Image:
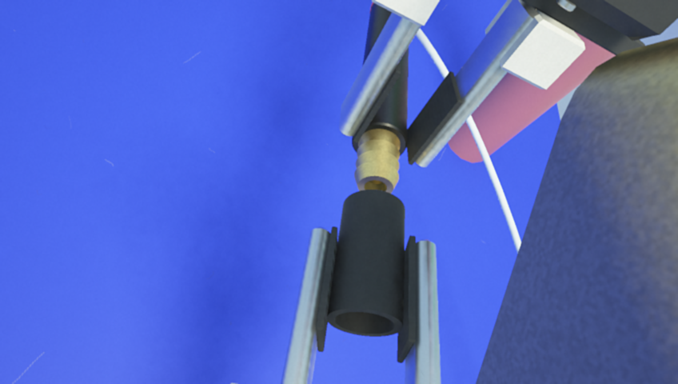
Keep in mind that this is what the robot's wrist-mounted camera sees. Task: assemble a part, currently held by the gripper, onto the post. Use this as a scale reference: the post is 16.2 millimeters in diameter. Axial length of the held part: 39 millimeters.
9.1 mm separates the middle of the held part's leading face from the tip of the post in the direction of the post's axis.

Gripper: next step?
It's lined up and straight, so slide it straight on.
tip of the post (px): (375, 187)
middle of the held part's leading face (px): (373, 208)
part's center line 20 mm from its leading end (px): (369, 261)
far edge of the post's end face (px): (374, 198)
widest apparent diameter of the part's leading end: 62 px
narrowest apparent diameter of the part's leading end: 36 px
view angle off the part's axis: 54 degrees
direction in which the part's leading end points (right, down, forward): [0.13, -0.78, 0.61]
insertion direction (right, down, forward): [0.13, -0.78, 0.61]
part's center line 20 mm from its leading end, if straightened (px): (369, 261)
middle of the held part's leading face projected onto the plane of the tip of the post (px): (375, 187)
